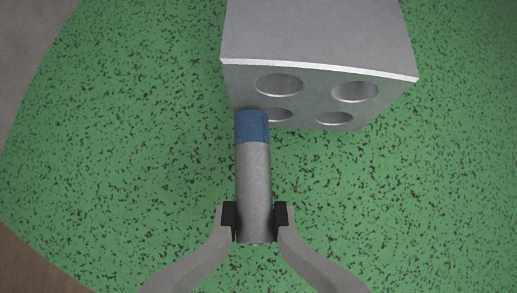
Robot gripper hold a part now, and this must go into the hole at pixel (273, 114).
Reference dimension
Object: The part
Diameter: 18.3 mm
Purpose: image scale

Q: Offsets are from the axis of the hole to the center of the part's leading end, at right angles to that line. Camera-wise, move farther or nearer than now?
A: Farther
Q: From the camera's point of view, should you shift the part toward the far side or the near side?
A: The far side
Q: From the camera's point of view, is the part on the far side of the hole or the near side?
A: The near side
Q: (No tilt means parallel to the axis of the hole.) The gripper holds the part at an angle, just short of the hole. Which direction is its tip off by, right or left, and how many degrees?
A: Left, 5 degrees
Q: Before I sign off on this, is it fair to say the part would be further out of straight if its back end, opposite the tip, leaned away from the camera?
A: No
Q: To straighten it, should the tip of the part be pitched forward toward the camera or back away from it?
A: The tip should be pitched forward toward the camera.
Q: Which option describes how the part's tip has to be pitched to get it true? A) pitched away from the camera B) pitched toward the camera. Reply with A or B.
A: B
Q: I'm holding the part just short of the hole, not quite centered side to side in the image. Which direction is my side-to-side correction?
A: Rightward.
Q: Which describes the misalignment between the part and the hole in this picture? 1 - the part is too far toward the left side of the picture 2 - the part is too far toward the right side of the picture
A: 1
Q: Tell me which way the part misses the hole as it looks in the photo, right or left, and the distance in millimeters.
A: Left, 12 millimeters
